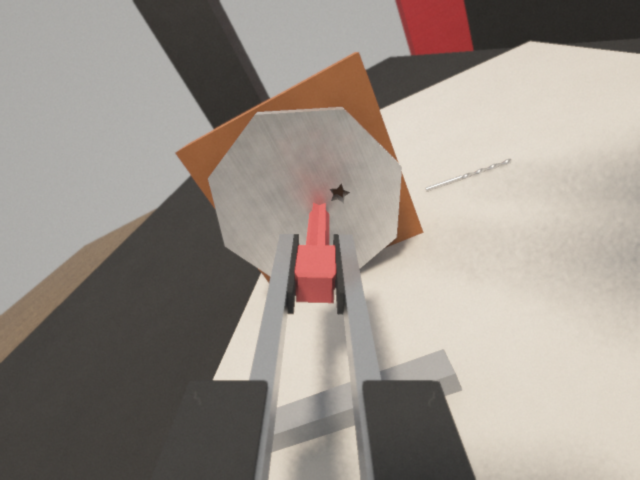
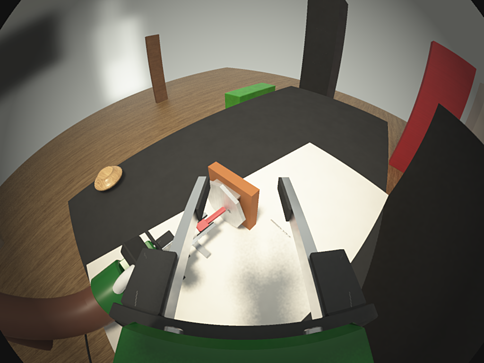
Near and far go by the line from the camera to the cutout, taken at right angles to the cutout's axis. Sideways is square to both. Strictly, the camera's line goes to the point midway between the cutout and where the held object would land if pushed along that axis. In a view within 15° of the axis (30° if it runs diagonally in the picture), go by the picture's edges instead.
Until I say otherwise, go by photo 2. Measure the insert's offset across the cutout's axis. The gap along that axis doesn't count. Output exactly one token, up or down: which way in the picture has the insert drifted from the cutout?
up

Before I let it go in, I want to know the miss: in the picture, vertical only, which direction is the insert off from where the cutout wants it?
Up

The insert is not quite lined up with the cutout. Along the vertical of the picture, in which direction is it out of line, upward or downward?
Upward

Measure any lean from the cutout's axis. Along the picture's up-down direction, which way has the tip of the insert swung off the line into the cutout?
Downward

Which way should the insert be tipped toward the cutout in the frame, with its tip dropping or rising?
rising

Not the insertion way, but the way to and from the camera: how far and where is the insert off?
8.7 mm too far from the camera

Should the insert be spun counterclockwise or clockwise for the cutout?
Counterclockwise

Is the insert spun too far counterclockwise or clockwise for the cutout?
Clockwise

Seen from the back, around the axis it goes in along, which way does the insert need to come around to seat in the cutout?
Counterclockwise
